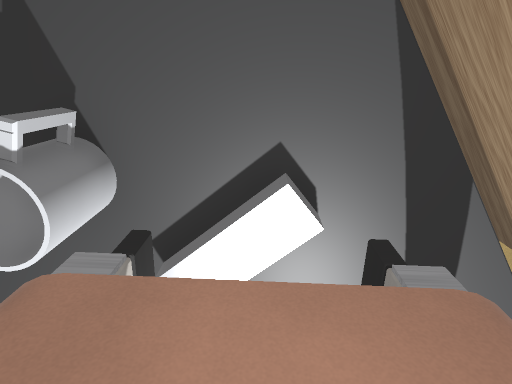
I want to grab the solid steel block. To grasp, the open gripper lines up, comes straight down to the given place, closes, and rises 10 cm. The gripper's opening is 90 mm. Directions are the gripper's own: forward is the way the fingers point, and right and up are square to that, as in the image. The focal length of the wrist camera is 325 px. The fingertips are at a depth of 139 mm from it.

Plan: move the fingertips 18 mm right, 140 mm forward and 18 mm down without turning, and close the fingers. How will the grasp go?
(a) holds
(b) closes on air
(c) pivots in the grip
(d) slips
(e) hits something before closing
d
